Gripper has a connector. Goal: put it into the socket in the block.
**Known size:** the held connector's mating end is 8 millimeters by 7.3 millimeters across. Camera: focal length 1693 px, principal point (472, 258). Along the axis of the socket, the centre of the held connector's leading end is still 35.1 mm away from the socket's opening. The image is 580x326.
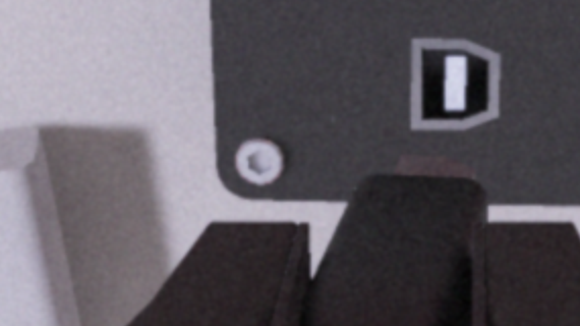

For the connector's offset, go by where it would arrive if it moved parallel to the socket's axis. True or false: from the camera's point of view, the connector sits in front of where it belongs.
False
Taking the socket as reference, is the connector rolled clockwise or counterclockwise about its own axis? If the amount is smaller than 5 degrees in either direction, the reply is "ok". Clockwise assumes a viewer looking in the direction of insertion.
ok
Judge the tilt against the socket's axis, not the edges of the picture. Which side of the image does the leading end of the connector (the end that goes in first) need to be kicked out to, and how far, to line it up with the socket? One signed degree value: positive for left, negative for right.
6°
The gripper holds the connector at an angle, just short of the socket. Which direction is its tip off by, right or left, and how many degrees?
Right, 6 degrees
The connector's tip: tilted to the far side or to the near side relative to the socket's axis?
Near side
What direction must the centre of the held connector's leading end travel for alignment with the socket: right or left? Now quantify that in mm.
1.3 mm right
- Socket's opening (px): (455, 84)
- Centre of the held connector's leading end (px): (438, 192)
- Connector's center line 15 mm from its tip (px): (417, 253)
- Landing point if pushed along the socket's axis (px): (444, 93)
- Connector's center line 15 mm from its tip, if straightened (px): (435, 248)
